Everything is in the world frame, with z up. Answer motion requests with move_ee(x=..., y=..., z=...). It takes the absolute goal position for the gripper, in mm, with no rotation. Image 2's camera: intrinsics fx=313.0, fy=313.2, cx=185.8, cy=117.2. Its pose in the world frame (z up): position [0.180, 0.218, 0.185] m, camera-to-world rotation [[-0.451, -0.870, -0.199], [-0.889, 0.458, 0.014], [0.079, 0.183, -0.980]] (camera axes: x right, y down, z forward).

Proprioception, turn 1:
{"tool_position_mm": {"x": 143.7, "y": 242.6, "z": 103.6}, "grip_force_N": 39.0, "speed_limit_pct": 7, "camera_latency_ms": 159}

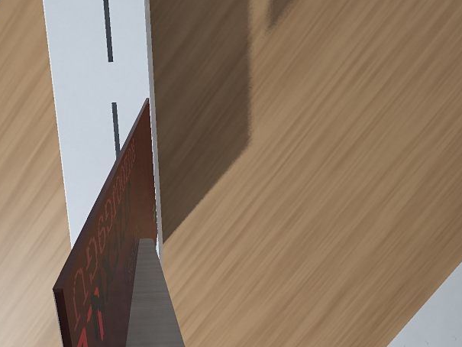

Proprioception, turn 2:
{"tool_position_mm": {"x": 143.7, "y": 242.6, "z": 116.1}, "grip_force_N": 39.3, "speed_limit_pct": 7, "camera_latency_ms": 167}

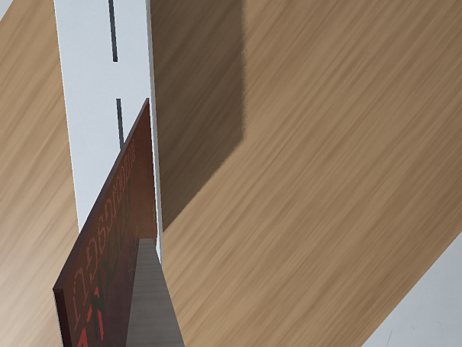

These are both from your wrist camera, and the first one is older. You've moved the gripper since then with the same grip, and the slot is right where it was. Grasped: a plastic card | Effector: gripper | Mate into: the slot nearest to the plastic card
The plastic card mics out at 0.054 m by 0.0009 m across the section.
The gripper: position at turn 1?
{"x": 143.7, "y": 242.6, "z": 103.6}
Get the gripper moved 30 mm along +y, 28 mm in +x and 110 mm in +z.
move_ee(x=171.7, y=272.6, z=226.1)
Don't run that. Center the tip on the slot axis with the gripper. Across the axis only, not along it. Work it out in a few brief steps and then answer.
Now at {"x": 143.7, "y": 242.6, "z": 116.1}
Move by {"x": 2.8, "y": 13.8, "z": 0.0}
x: 143.7 + 2.8 = 146.5
y: 242.6 + 13.8 = 256.4
z: 116.1 + 0.0 = 116.1
=> move_ee(x=146.5, y=256.4, z=116.1)
